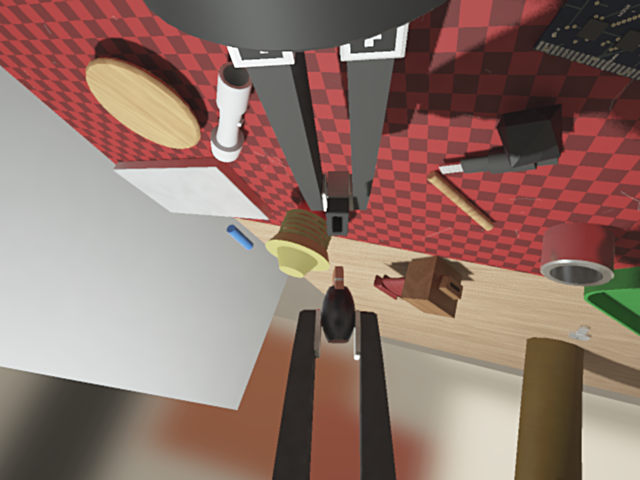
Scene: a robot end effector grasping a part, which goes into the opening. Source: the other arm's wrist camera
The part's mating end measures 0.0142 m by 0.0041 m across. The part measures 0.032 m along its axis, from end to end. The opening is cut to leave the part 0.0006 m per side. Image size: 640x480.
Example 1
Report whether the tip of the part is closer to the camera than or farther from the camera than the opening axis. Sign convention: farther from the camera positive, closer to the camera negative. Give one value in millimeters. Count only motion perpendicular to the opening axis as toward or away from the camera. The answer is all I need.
-3.4

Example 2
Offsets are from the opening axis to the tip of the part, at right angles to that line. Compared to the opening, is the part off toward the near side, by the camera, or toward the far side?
Toward the near side, 3.4 mm.

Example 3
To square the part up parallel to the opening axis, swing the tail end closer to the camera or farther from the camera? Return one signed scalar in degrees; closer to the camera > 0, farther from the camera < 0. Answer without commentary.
7

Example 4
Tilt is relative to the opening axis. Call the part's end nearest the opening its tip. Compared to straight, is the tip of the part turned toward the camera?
Yes

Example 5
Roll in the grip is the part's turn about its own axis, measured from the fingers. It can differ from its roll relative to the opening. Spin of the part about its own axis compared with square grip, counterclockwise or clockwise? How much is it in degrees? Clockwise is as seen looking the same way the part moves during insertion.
Clockwise, 7°

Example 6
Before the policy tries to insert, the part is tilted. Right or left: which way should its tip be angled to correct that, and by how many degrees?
Right, 2 degrees

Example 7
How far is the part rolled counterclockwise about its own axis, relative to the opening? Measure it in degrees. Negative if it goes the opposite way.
-7
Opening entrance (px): (337, 225)
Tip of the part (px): (337, 271)
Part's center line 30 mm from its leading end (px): (338, 335)
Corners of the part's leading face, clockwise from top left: (334, 266), (343, 266), (339, 275), (331, 275)
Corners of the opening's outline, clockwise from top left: (332, 216), (342, 216), (342, 232), (332, 232)
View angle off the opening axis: 57°
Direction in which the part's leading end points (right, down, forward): [0.01, -0.91, 0.41]

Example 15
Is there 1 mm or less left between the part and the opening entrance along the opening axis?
No
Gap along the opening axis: 28.2 mm
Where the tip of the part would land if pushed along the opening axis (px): (338, 221)
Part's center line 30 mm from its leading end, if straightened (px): (335, 333)
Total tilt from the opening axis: 7°
